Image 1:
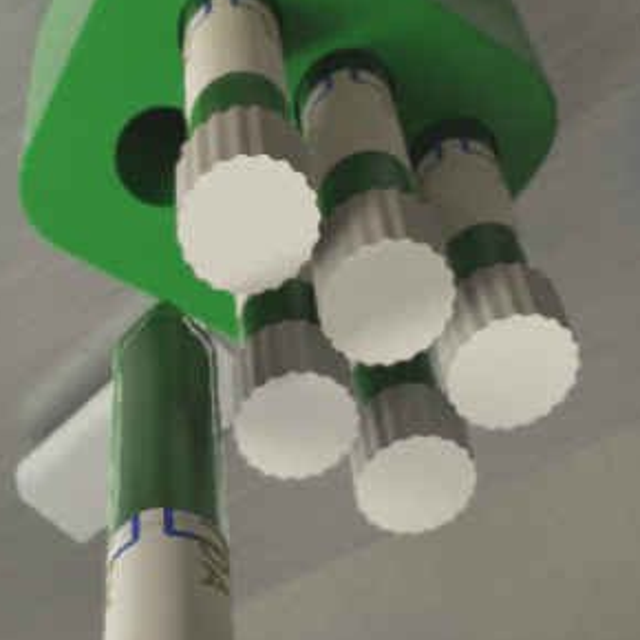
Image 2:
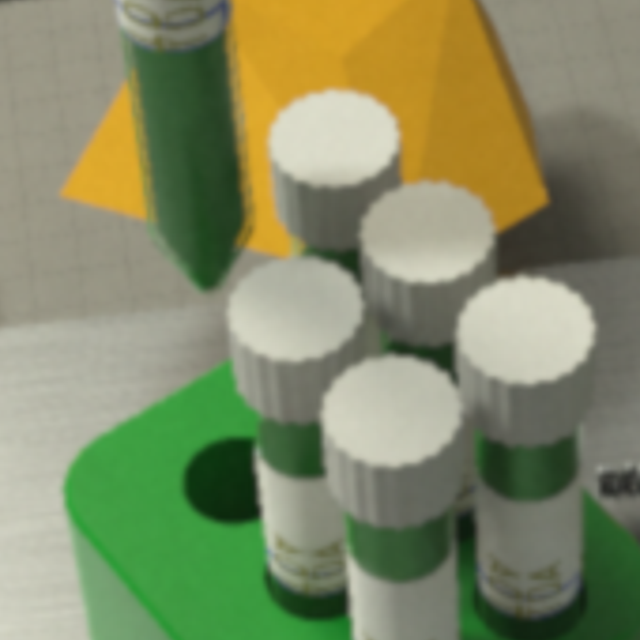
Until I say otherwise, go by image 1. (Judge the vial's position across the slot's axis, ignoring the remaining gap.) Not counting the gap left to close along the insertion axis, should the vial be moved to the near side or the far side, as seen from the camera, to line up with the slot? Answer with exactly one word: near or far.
near
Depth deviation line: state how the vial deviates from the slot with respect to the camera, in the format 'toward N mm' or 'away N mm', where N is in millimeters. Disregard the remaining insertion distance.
away 0.8 mm
